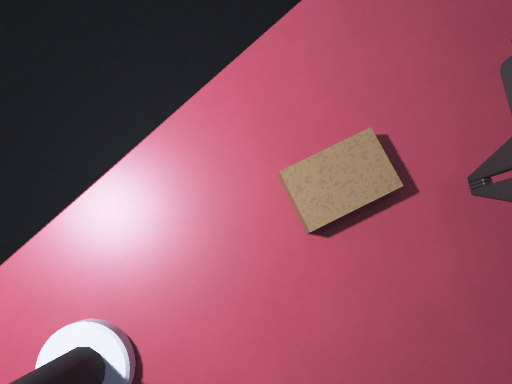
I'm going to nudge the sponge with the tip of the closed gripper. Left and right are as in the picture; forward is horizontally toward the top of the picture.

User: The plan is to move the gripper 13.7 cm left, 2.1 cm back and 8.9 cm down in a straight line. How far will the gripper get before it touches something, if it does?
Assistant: All the way
